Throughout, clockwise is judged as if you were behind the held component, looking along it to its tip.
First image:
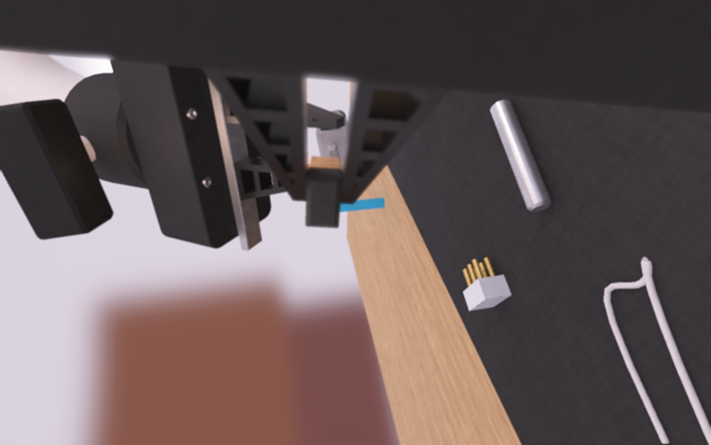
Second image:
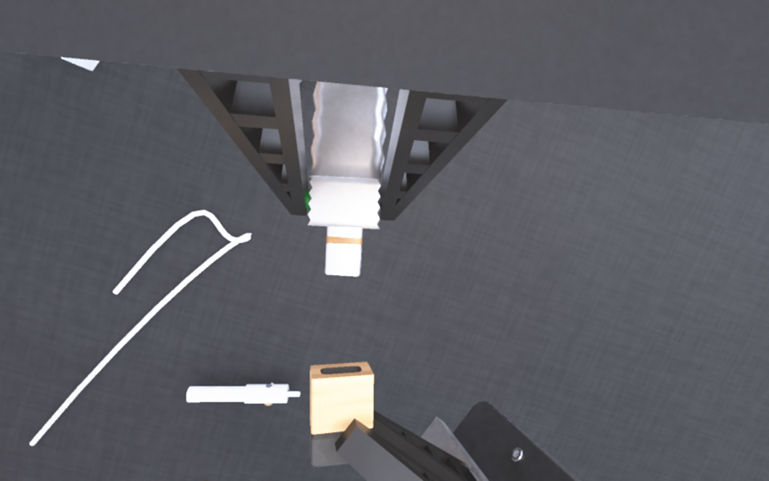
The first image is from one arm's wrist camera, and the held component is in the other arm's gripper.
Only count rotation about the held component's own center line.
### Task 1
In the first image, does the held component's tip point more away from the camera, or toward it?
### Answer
Toward

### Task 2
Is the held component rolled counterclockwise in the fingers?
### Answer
No

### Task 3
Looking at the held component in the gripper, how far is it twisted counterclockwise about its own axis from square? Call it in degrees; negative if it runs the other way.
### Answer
-7.8
